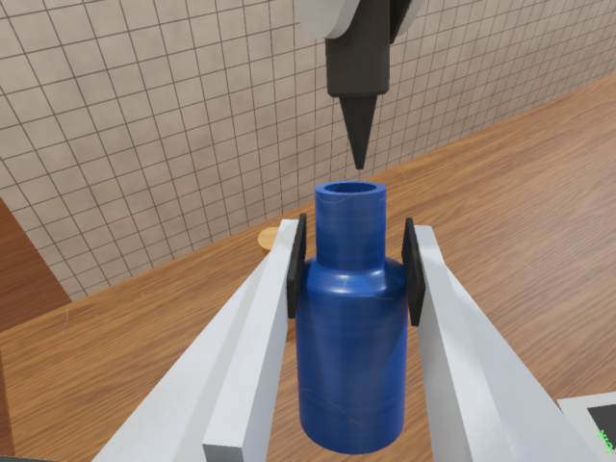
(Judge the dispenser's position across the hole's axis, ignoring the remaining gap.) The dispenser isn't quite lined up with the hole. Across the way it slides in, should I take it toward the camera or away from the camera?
toward
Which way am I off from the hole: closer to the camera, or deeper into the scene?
Deeper into the scene.
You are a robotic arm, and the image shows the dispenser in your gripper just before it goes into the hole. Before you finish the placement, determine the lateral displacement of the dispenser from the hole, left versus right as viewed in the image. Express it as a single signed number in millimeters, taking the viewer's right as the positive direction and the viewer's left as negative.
+2.5 mm
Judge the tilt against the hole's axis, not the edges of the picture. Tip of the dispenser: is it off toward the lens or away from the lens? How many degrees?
Away from the lens, 3°
